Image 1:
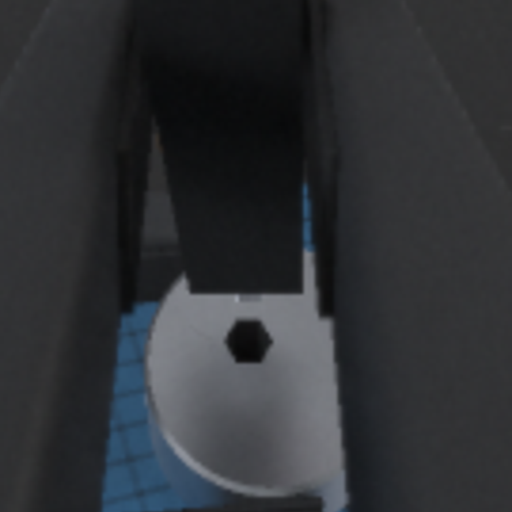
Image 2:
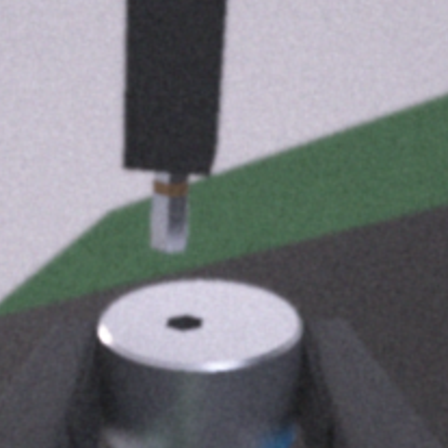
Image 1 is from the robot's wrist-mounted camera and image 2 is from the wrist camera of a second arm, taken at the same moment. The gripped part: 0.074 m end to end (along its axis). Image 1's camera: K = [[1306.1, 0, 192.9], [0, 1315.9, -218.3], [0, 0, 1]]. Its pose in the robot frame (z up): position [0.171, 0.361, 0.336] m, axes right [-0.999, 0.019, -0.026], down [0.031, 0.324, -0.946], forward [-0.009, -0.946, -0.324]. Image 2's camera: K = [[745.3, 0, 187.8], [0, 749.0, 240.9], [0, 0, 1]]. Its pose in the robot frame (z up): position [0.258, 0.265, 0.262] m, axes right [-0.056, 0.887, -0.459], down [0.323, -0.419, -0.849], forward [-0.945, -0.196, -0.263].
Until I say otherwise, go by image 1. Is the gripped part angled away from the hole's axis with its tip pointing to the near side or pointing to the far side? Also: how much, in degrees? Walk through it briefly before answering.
If it were straight, the gripped part would be seen about 23° from end-on
It's seen about 20° from end-on
Its tail end leans 23 - 20 = 3° to the near side, so its tip points to the far side
Answer: Far side, 3 degrees
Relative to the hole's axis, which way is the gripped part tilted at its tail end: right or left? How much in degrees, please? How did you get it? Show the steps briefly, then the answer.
Tip at (250, 282)
50 mm back along its center line: (228, 59)
If it were straight, that would be at (260, 23)
The difference has a component of 29.4 px left
At about 12.22 px/mm, that's 29.4 / 12.22 = 2.4 mm
Its tail end leans asin(2.4 / 50) = 3° that way, so its tip points right
Answer: Left, 3 degrees
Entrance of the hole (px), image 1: (248, 341)
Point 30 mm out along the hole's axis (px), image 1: (253, 220)
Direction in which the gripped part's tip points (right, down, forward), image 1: [0.07, 0.65, 0.76]
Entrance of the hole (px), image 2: (184, 322)
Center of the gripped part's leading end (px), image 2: (168, 245)
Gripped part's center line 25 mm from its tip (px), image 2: (177, 51)
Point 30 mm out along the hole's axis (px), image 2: (182, 100)
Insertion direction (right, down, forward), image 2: [0.01, 0.95, 0.32]
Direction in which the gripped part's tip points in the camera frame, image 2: [-0.05, 0.92, 0.38]
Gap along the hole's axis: 11.1 mm
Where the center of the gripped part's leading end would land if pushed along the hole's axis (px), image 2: (170, 322)
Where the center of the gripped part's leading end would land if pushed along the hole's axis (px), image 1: (248, 323)
